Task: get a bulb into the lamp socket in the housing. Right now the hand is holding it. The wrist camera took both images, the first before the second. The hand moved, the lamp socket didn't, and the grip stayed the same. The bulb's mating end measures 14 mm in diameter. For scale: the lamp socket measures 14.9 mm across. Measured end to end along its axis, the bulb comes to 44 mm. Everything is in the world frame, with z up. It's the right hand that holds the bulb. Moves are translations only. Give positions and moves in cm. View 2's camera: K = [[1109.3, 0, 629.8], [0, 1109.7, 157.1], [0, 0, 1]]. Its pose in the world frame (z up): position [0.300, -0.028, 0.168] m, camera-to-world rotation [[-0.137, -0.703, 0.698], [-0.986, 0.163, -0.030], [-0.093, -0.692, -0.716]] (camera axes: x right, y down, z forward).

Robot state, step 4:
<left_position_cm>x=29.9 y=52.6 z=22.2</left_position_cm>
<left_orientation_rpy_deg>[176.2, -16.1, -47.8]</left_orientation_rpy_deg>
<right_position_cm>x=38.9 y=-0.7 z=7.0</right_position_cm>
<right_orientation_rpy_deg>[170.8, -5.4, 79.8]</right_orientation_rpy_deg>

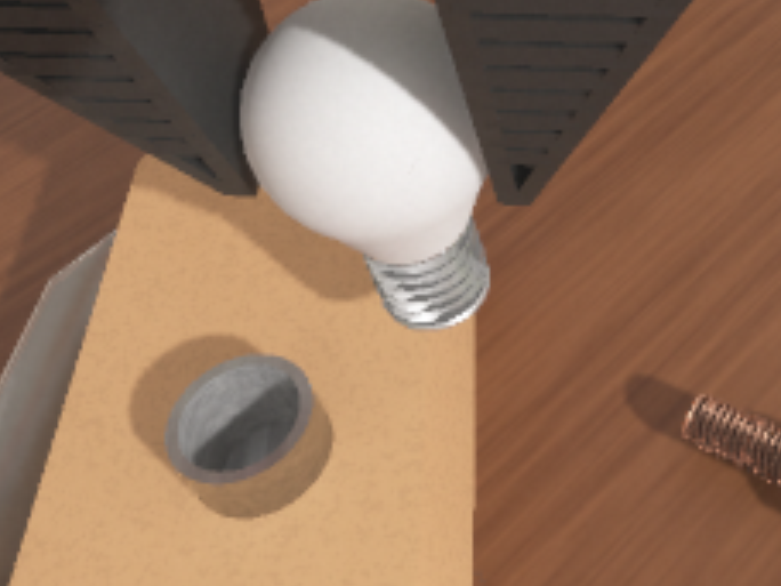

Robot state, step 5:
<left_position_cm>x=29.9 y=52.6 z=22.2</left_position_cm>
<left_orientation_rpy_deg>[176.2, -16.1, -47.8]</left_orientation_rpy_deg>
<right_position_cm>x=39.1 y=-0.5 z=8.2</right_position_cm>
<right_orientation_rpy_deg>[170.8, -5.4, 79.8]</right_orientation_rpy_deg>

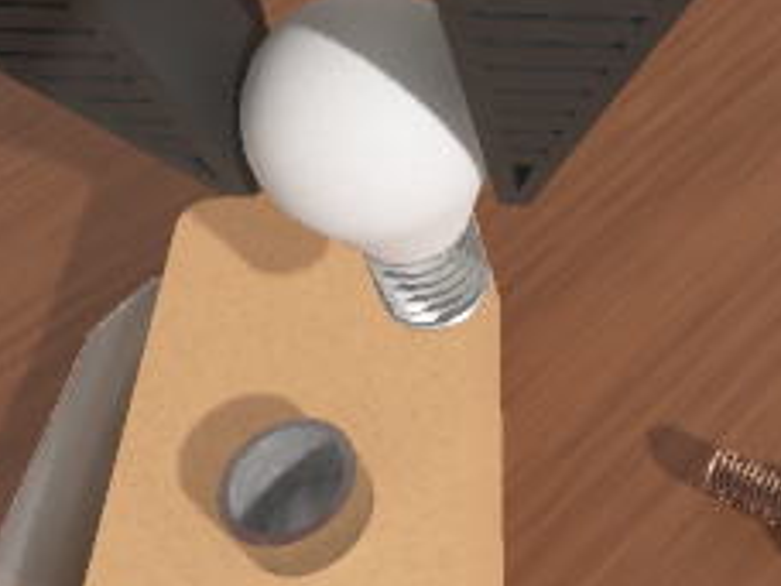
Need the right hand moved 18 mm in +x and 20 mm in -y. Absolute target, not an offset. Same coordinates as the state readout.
x=40.9 y=-2.5 z=8.2
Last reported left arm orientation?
[176.2, -16.1, -47.8]
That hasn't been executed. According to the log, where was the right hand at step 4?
x=38.9 y=-0.7 z=7.0
